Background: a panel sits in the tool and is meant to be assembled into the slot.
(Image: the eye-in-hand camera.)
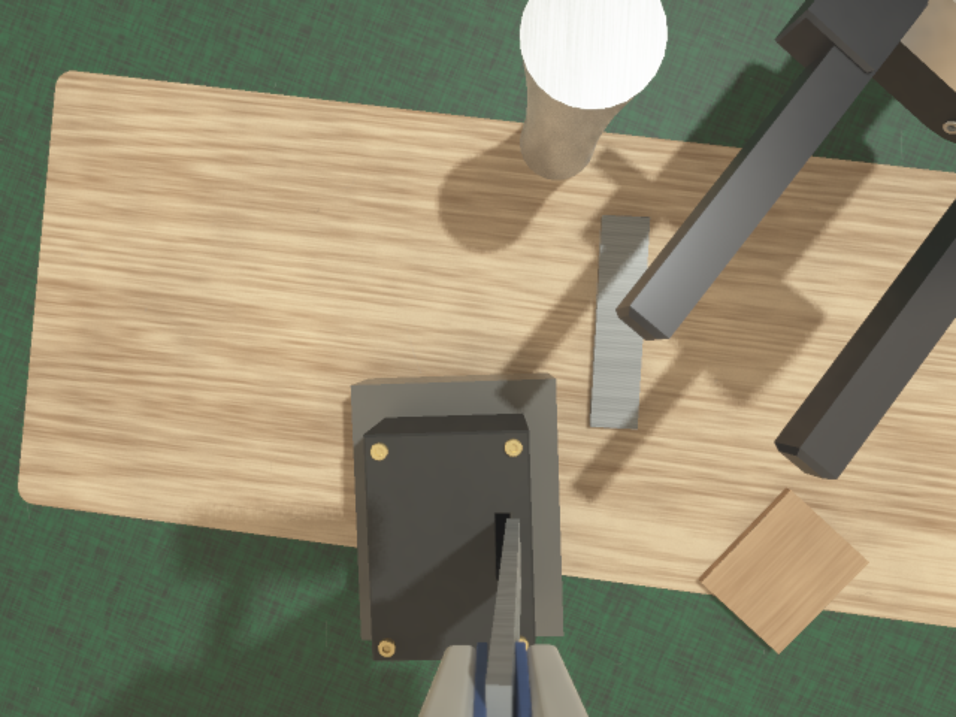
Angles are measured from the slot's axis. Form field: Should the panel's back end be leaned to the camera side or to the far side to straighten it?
The back end should be leaned 2° to the far side.
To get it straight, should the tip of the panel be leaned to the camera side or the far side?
Lean it 2° to the camera side.
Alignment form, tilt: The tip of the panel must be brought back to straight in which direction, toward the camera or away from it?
The tip must be brought back 2° toward the camera.
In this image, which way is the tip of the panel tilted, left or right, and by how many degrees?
Right, 3 degrees
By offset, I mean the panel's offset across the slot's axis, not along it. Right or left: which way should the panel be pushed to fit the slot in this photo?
It should be pushed to the left.
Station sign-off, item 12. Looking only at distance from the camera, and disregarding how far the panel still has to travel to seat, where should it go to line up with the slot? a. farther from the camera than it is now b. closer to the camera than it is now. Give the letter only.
a
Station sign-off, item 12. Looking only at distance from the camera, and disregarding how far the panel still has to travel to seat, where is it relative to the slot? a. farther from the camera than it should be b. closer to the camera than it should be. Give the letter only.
b
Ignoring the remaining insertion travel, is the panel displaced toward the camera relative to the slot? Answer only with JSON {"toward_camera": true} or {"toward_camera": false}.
{"toward_camera": true}
